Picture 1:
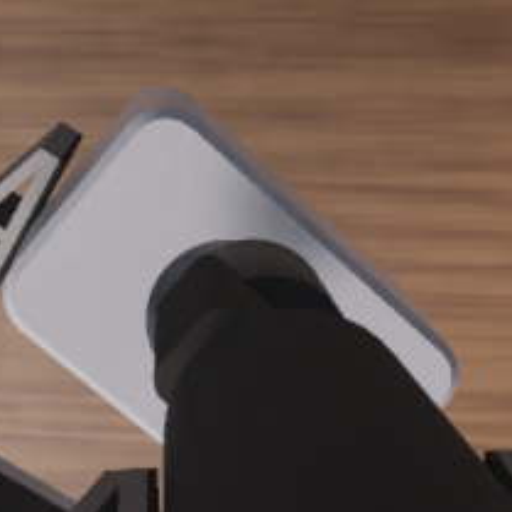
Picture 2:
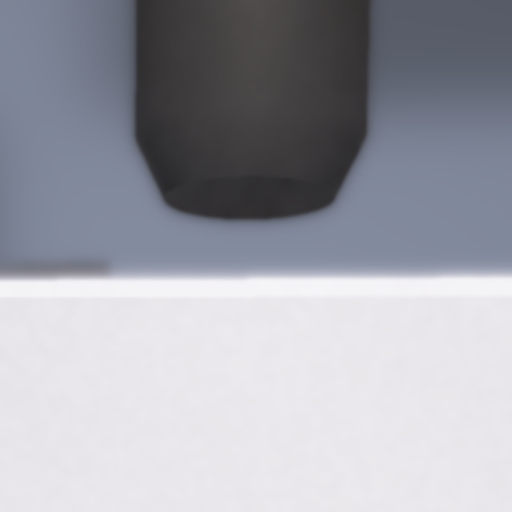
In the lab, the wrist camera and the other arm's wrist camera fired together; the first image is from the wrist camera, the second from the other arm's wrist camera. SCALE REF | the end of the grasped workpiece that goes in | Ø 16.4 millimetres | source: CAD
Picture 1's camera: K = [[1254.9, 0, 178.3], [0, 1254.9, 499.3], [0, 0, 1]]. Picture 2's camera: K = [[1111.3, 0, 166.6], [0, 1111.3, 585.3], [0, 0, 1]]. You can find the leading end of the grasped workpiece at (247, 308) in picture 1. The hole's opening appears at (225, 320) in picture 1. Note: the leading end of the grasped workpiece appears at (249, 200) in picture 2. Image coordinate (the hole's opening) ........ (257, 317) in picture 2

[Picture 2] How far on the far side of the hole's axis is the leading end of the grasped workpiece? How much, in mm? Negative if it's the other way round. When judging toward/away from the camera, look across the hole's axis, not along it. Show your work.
Picture 2: tip at (249, 200), hole at (257, 317)
Picture 1: tip at (247, 308), hole at (225, 320)
Let g be the gap along the axis, d the offset away from picture 2's camera, and s the offset to the right in picture 2
s ≈ -0.7 mm
In picture 2 it looks 8.0 mm out along the axis: 0.99 g - 0.13 d = 8.0
In picture 1 it looks 2.6 mm across the axis (right is positive): 0.77 d + 0.63 s = 2.6
Solving: g = 8.6 mm, d = 3.9 mm
Final answer: 3.9

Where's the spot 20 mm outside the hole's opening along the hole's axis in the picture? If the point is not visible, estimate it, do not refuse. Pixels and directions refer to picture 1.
(237, 370)

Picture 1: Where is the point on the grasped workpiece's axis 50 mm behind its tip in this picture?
(302, 465)

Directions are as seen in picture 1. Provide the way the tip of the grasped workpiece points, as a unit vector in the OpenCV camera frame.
[-0.03, -0.37, 0.93]

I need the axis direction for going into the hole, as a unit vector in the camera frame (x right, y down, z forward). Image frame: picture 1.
[-0.02, -0.38, 0.92]

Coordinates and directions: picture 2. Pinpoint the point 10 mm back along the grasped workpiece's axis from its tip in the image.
(251, 53)

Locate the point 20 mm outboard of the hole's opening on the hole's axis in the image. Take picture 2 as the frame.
(264, 8)

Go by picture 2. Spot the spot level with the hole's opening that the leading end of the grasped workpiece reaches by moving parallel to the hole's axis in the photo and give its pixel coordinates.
(246, 325)

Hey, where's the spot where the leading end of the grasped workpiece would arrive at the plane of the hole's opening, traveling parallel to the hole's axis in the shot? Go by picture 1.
(242, 289)
